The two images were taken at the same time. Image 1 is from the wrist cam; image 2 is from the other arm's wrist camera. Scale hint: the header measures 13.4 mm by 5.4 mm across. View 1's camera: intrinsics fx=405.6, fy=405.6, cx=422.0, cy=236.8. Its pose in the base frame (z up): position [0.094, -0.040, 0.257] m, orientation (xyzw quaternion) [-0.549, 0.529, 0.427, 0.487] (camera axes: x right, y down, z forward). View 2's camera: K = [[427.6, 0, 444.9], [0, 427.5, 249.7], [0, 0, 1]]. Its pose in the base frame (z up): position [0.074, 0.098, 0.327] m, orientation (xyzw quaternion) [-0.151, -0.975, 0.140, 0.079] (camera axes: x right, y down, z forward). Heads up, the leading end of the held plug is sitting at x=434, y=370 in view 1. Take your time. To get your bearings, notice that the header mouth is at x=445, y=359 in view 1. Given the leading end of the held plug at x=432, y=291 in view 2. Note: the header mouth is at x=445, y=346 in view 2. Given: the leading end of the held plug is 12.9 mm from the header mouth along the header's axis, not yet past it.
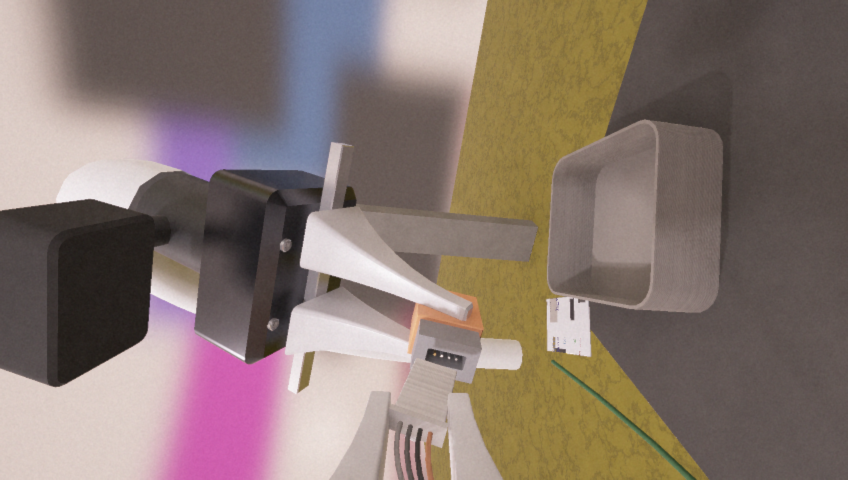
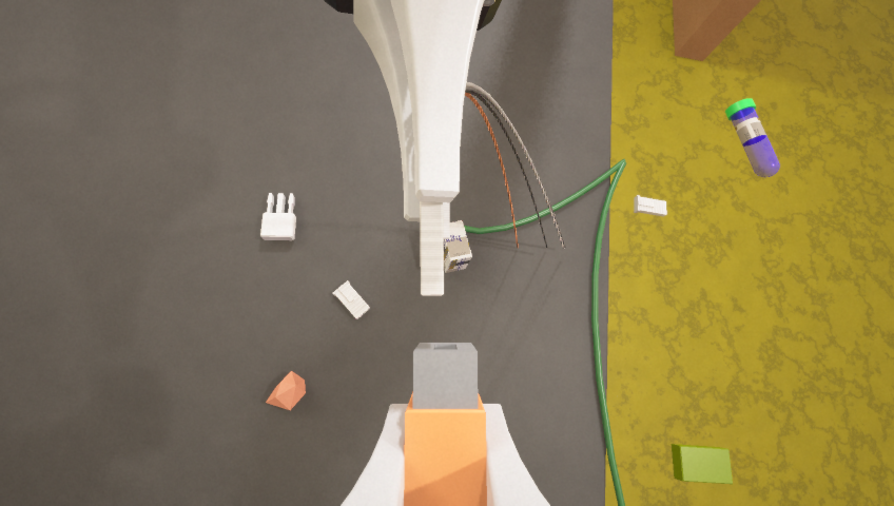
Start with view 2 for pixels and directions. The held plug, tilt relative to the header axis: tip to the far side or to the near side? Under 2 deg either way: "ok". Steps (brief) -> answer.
Tip at x=432, y=291
20 mm back along its center line: x=432, y=204
If it were straight, that would be at x=433, y=206
The difference has a component of 3.5 px to the near side
At about 1.0 px/mm, that's 3.5 / 1.0 = 3.5 mm
Its tail end leans asin(3.5 / 20) = 10° that way, so its tip points to the far side
Answer: far side
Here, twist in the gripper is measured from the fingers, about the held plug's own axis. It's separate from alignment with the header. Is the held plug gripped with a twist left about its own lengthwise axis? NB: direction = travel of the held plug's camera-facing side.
yes
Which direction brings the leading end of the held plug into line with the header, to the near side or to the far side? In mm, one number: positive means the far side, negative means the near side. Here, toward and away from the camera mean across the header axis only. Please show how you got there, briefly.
View 2: tip at x=432, y=291, header at x=445, y=346
View 1: tip at x=434, y=370, header at x=445, y=359
Let g be the gap along the axis, d the offset away from view 2's camera, and s the offset to the right in view 2
s ≈ -3.0 mm
In view 2 it looks 12.4 mm out along the axis: 1.0 g + 0.09 d = 12.4
In view 1 it looks -3.3 mm across the axis (right is positive): 0.97 d - 0.26 s = -3.3
Solving: g = 12.8 mm, d = -4.2 mm
Answer: 4.2
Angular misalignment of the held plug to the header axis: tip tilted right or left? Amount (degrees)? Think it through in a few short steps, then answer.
Tip at x=432, y=291
20 mm back along its center line: x=432, y=204
If it were straight, that would be at x=433, y=206
The difference has a component of 0.9 px left
At about 4.3 px/mm, that's 0.9 / 4.3 = 0.2 mm
Its tail end leans asin(0.2 / 20) = 1° that way, so its tip points right
Answer: right, 1 deg
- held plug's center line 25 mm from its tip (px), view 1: x=416, y=423
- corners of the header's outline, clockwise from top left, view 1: x=427, y=347, x=466, y=356, x=462, y=370, x=424, y=361
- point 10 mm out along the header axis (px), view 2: x=445, y=304
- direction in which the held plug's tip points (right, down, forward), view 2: [0.01, 1.00, 0.04]
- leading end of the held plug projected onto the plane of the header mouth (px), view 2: x=432, y=348
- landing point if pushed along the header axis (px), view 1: x=435, y=348
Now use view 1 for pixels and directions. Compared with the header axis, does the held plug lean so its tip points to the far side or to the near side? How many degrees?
far side, 3 deg
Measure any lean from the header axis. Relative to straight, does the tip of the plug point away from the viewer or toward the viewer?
away
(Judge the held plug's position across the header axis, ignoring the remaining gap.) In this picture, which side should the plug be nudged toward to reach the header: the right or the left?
It should be nudged toward the right.
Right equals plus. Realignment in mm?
3.4 mm
